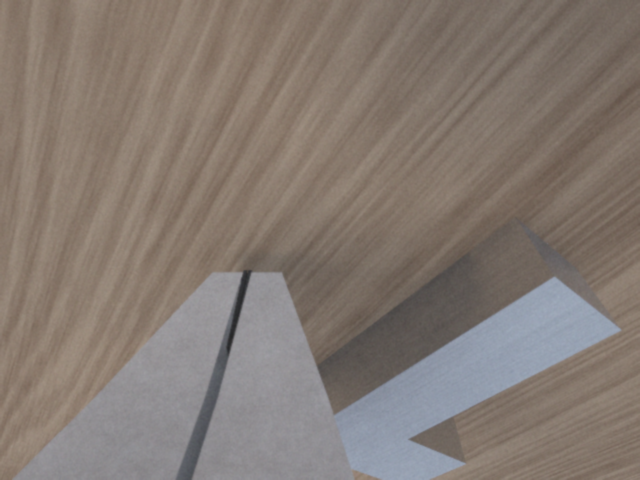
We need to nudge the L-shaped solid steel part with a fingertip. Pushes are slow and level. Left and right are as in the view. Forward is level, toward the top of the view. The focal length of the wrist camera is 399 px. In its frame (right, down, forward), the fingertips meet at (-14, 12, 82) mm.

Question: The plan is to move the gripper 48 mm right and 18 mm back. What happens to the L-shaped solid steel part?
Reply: It slides, and turns clockwise by about 40° (seen from above).
